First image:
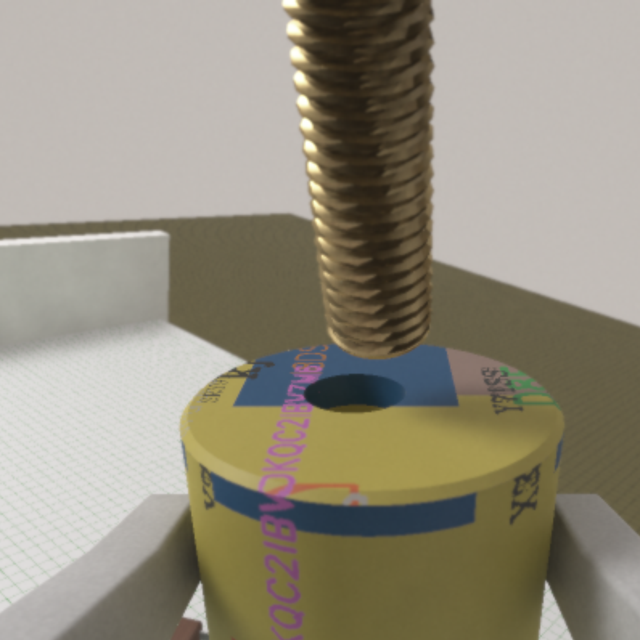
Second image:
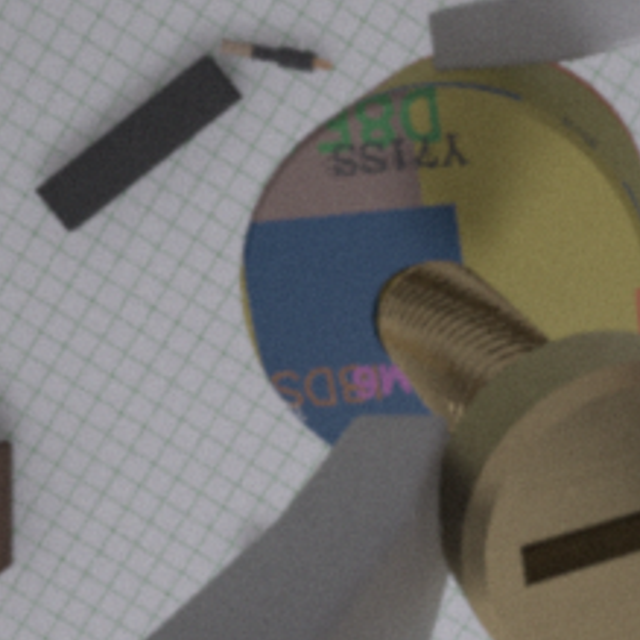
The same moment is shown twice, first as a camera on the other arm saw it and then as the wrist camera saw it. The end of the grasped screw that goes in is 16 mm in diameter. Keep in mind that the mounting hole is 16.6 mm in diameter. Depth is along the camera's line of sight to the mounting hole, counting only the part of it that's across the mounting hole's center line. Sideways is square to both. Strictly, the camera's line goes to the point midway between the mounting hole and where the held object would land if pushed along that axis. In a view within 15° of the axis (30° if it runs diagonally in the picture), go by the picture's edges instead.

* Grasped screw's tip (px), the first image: (379,326)
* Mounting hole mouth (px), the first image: (354,392)
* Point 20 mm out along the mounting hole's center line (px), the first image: (352,269)
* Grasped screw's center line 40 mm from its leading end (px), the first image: (361,43)
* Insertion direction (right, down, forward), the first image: [0.00, 0.90, 0.43]
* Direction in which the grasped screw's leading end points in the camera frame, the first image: [0.04, 0.65, 0.76]
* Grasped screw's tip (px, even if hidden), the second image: (435,315)
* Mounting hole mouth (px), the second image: (429,318)
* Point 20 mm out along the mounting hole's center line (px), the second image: (405,367)
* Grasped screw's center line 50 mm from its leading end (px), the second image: (569,461)
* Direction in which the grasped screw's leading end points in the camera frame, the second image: [-0.40, -0.24, 0.88]
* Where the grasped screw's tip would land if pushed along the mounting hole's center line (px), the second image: (448,289)
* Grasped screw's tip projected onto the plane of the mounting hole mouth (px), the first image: (379,400)
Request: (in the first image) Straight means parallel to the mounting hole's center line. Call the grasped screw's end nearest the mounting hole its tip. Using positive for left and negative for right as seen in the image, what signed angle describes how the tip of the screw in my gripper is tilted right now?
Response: -3°
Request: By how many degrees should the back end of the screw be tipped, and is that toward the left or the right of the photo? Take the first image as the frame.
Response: 3°, toward the right.
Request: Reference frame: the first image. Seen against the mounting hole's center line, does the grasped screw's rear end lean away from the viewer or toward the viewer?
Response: Toward
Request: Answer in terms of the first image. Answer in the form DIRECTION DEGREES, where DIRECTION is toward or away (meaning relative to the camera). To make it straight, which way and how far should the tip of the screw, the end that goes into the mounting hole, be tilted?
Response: toward 23
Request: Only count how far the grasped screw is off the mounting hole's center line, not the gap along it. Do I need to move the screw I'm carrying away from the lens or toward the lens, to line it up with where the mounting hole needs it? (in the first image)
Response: I need to move it away from the lens.
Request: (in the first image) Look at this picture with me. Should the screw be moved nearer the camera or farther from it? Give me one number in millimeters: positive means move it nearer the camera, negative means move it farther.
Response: -3 mm
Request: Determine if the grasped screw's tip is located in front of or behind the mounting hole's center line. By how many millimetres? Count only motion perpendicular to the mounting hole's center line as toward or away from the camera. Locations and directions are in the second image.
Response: In front, 5 mm
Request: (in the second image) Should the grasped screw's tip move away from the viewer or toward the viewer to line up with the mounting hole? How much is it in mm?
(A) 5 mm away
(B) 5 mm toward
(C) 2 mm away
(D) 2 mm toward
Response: A
